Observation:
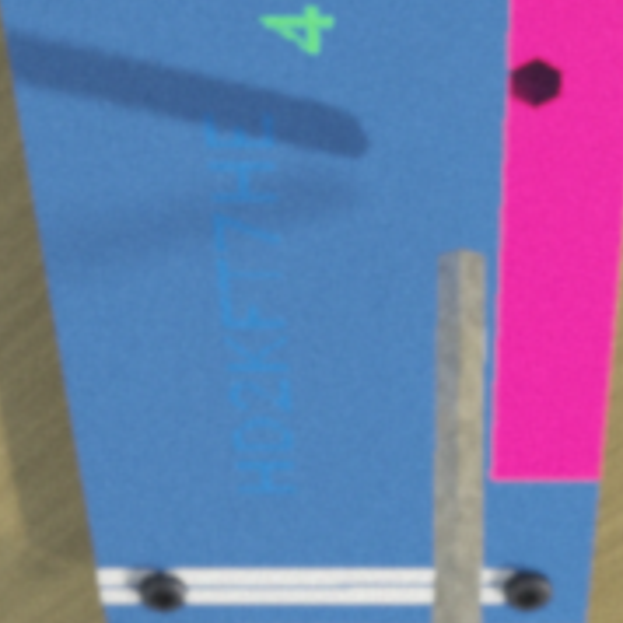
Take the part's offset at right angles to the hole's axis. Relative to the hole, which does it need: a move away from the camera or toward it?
toward
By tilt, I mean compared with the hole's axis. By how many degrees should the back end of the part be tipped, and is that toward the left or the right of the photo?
3°, toward the right.
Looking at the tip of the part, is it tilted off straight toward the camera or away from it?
Toward
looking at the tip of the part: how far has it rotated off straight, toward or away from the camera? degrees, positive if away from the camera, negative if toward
-25°
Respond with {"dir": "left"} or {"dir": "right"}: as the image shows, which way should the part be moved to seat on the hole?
{"dir": "right"}
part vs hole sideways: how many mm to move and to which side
5.8 mm, right
